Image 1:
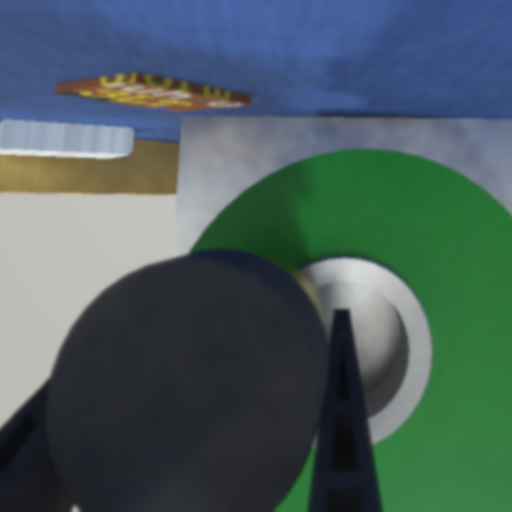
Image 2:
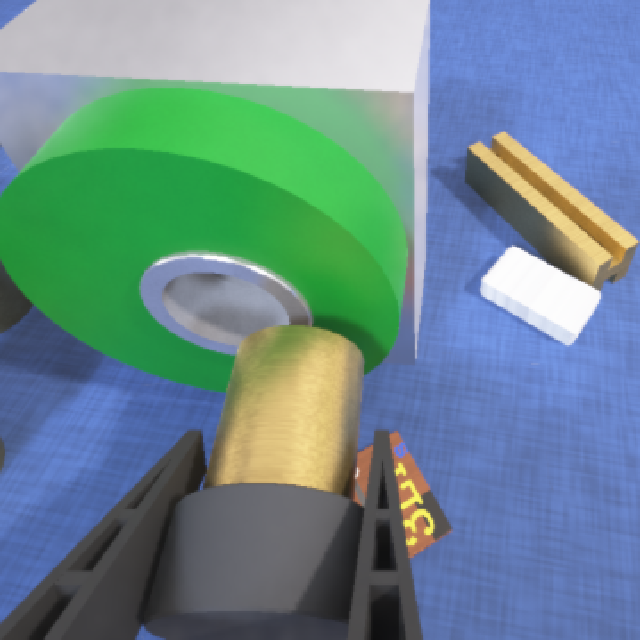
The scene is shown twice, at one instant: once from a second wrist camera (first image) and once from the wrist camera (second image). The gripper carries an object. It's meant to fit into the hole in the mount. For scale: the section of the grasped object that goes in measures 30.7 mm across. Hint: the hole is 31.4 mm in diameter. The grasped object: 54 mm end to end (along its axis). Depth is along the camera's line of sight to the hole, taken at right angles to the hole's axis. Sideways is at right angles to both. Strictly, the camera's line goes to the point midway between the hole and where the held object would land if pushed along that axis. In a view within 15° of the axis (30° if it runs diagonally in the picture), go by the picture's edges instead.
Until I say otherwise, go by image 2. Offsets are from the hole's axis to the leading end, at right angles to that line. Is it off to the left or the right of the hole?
right
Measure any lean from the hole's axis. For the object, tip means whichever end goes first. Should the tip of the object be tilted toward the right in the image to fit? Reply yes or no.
yes
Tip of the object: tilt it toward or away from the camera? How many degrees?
Toward, 2°
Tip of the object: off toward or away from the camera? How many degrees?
Away, 2°
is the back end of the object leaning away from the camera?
no
